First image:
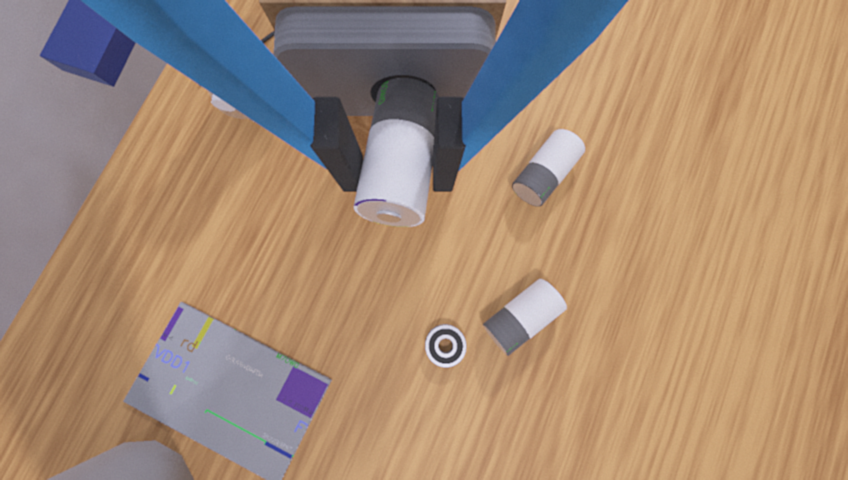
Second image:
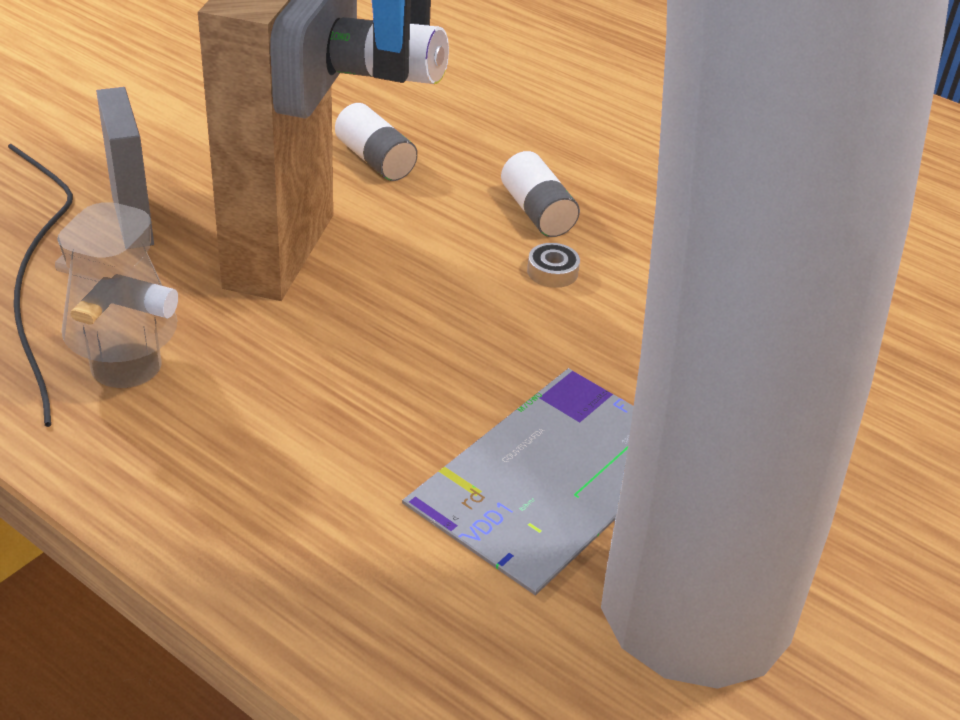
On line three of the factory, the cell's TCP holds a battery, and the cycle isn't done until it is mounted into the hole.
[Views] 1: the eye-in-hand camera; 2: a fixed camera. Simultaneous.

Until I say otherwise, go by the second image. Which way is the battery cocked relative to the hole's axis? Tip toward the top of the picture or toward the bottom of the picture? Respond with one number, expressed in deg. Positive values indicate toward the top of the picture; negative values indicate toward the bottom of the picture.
-3
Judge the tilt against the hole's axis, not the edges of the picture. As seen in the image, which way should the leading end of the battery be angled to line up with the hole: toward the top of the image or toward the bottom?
top
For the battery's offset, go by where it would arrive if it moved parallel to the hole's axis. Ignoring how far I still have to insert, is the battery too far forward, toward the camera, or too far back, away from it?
It's too far back.
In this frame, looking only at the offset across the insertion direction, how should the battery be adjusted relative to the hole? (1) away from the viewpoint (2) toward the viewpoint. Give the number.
2
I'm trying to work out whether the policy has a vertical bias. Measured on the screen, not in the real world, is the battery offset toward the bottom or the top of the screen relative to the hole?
Top
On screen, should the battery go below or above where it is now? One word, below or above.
below
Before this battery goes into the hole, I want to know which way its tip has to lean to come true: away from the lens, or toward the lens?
Toward the lens
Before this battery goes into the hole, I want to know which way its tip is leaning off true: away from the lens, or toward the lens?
Away from the lens
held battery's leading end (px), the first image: (409, 100)
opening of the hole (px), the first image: (403, 95)
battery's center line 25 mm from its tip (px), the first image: (399, 154)
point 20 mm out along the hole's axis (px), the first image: (403, 141)
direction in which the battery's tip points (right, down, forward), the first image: [0.14, -0.95, 0.29]
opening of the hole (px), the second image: (335, 46)
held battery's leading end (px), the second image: (342, 45)
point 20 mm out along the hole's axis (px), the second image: (375, 53)
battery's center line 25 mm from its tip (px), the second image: (389, 50)
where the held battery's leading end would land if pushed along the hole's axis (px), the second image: (337, 44)
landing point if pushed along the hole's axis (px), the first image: (409, 94)
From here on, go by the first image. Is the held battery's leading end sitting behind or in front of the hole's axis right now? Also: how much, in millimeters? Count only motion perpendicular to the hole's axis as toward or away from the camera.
0.2 mm in front
